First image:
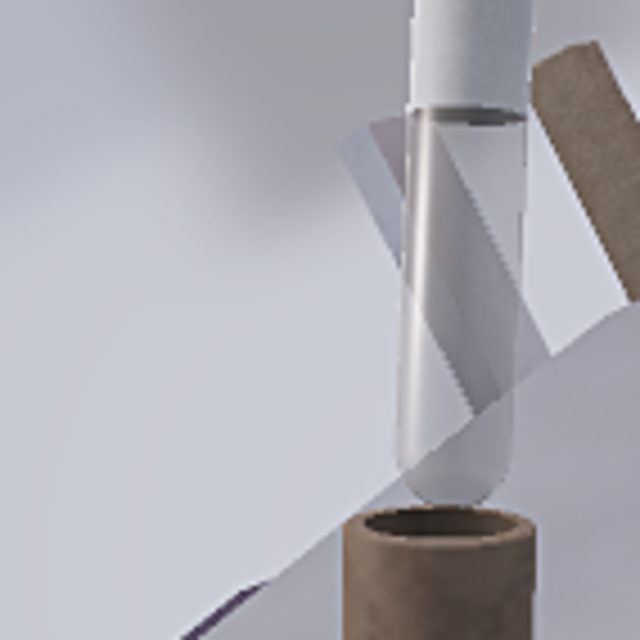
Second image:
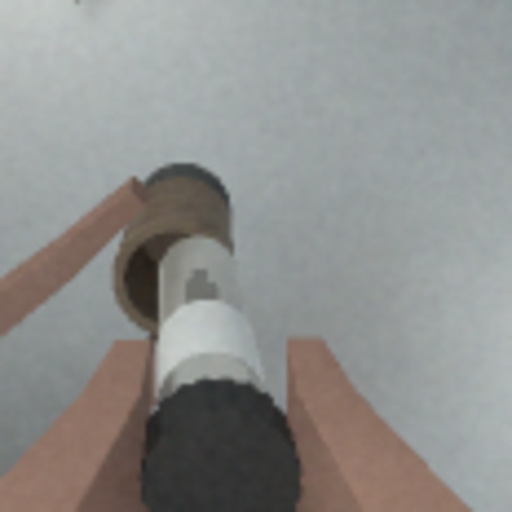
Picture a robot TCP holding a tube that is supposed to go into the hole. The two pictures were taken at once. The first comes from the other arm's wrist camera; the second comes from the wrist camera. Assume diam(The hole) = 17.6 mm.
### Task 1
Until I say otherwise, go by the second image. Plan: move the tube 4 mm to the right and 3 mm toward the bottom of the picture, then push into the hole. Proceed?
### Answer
Not yet. That move goes the wrong way. Swing the tube's rear end 2° to the left, pivoting on its tip. Shift the tube 4 mm to the left and 3 mm toward the bottom of the picture. Then slide it straight in.
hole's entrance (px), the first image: [439, 522]
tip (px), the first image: [450, 508]
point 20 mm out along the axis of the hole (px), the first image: [442, 345]
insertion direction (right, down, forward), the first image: [-0.02, 0.97, 0.24]
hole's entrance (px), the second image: [173, 279]
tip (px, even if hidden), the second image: [197, 266]
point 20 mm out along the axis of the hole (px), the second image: [168, 311]
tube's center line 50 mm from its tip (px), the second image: [207, 356]
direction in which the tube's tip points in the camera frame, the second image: [-0.06, -0.27, 0.96]
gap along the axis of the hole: 1 mm
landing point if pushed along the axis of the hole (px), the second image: [197, 265]
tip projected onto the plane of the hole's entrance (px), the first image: [450, 514]
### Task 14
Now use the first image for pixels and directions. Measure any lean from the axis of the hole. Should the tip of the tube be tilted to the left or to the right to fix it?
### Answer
The tip should be tilted to the right.
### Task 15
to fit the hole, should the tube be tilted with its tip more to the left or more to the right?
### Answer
right
